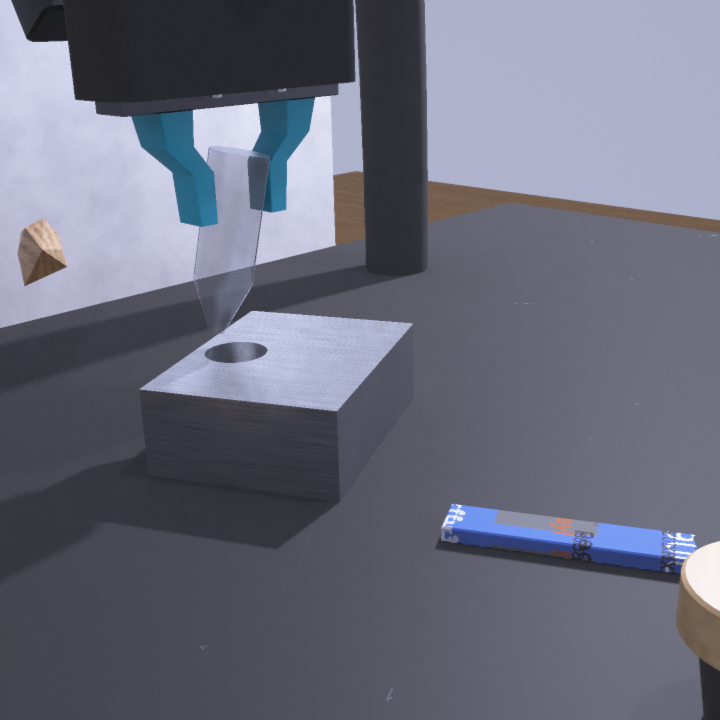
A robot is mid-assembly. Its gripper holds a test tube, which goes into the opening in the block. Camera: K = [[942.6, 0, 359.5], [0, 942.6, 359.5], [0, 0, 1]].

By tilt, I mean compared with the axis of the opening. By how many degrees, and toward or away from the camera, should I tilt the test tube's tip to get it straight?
2 degrees, away from the camera.
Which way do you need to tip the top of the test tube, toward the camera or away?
toward
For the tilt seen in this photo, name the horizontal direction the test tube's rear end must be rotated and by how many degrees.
Left, 11°
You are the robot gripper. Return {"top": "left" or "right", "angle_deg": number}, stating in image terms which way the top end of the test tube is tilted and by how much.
{"top": "right", "angle_deg": 11}
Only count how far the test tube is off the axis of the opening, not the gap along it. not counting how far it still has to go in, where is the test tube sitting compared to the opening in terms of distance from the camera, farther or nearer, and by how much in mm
farther, 9.8 mm
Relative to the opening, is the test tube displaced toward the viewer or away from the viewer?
Away from the viewer
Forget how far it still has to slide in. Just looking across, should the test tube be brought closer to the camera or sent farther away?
closer
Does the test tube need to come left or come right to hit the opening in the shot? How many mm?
Right, 8.1 mm
